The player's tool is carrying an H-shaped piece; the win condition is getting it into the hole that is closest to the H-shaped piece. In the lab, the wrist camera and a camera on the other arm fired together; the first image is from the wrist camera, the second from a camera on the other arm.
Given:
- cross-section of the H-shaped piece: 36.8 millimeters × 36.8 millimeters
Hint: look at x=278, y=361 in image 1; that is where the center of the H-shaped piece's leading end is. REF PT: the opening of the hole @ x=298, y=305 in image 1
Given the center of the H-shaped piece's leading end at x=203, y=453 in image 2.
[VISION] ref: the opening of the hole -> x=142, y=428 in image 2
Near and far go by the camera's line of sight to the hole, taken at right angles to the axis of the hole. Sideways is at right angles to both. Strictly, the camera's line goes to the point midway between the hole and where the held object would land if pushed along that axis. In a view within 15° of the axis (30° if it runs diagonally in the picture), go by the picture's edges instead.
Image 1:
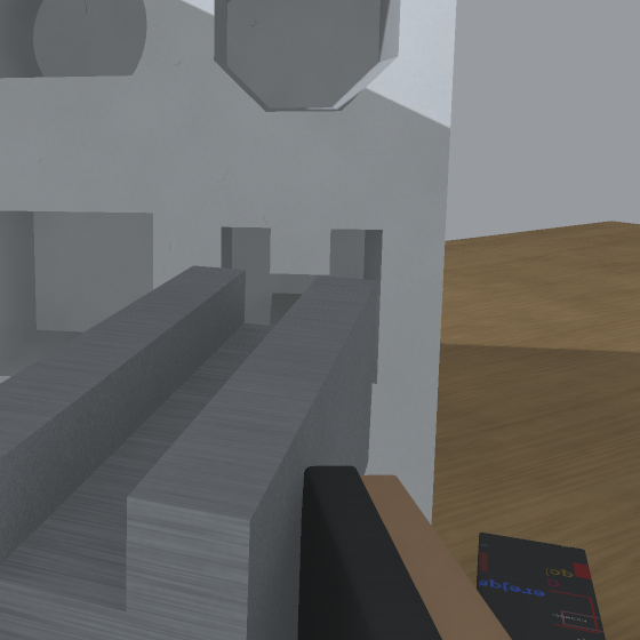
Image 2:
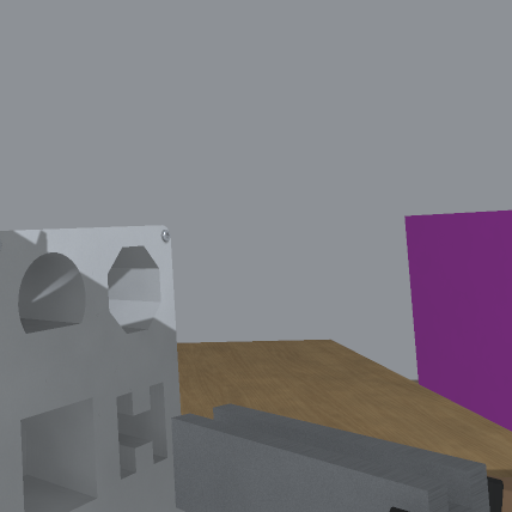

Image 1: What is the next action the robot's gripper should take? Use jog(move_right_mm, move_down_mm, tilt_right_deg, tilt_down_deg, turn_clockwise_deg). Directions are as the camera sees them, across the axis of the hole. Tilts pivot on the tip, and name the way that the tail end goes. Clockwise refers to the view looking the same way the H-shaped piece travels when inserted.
jog(4.3, -3.3, 11, 0, -1)
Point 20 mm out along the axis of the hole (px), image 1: x=299, y=326
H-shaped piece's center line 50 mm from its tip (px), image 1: x=211, y=452
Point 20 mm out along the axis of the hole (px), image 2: x=178, y=436
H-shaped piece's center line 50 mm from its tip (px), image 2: x=305, y=486
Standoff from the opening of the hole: 36.0 mm
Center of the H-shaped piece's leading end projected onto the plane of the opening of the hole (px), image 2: x=137, y=437
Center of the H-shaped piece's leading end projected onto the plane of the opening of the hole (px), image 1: x=280, y=317
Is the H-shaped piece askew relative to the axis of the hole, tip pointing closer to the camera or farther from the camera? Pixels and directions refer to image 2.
Farther
